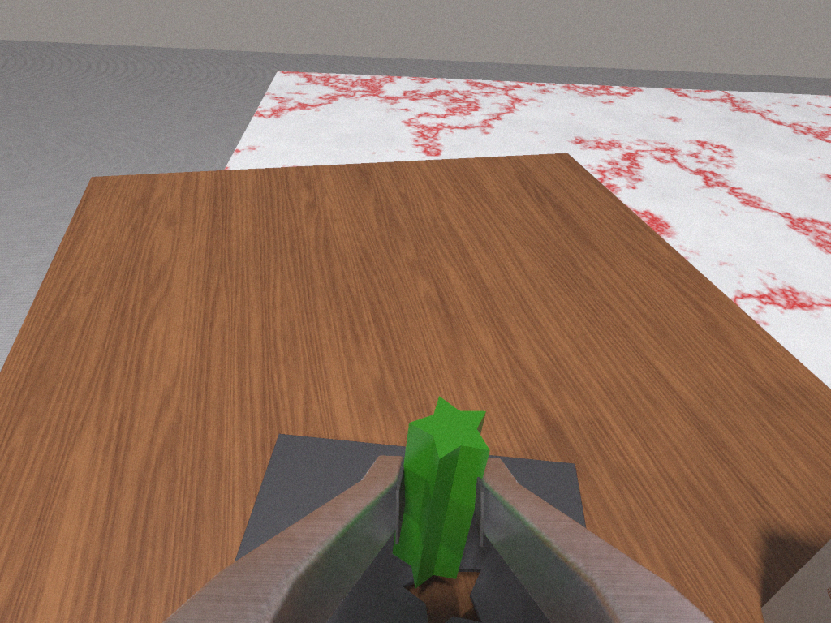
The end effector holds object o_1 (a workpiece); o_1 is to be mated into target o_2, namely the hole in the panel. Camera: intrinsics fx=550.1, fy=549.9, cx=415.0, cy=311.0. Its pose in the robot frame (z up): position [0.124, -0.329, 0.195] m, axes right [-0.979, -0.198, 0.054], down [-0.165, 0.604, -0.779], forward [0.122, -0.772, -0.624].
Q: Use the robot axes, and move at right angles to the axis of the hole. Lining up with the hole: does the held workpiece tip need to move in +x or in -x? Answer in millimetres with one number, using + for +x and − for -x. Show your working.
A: Move right ≈ 7.7 mm, along [-1.00, -0.01, 0.00]
Move away from the camera ≈ -5.8 mm, along [0.01, -1.00, 0.00]
x: 7.7 × -1.0 + -5.8 × 0.01 = -7.8 mm
Answer: -7.8

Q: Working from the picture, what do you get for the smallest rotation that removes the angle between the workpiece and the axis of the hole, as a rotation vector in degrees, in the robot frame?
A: [-3, 2, 0]

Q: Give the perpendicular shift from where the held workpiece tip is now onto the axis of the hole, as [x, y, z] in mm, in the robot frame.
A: [-7.7, 5.8, 0.0]

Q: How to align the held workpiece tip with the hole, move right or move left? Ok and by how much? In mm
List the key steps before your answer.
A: Tip at (427, 556), hole at (446, 590)
Gap along the axis ≈ 7.8 mm
Pushed straight in, it lands at (425, 568)
Its miss has a component of 23.7 px left
Scale that way ≈ 3.09 px/mm
Offset = 23.7 / 3.09 = 7.7 mm
Answer: 7.7 mm right

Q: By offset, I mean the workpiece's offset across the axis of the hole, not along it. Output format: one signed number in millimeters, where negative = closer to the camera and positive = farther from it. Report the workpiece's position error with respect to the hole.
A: 5.8

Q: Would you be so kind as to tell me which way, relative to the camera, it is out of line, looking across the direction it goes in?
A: Away from the camera

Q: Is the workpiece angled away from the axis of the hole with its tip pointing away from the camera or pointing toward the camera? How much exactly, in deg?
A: 3° toward

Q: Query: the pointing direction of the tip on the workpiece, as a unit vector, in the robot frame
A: [0.03, 0.06, -1.00]

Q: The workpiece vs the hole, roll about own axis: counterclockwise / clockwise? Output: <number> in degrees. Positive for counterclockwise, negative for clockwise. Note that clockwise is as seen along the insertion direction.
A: 3

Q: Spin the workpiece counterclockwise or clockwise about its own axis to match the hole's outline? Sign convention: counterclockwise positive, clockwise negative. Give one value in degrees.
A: -3

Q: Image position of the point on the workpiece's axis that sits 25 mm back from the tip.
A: (436, 510)

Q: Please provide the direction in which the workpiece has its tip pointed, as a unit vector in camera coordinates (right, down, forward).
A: [-0.09, 0.81, 0.58]
